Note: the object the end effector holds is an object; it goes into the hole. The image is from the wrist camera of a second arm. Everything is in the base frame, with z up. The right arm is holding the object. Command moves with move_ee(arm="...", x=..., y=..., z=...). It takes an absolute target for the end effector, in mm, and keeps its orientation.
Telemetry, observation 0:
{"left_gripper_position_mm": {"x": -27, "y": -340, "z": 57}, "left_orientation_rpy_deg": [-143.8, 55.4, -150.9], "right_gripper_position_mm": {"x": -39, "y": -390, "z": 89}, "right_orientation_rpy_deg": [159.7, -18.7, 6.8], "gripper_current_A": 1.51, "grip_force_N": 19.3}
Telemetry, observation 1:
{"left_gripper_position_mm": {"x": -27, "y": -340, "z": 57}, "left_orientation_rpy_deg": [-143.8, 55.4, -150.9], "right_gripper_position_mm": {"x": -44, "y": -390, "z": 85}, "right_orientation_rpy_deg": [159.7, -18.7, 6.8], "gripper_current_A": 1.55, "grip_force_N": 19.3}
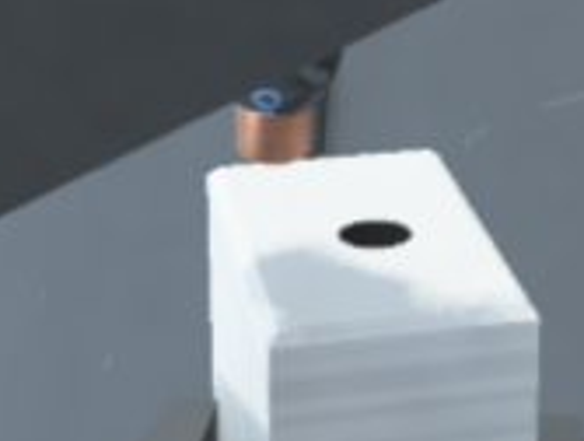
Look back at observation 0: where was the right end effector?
{"x": -39, "y": -390, "z": 89}
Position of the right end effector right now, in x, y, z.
{"x": -44, "y": -390, "z": 85}
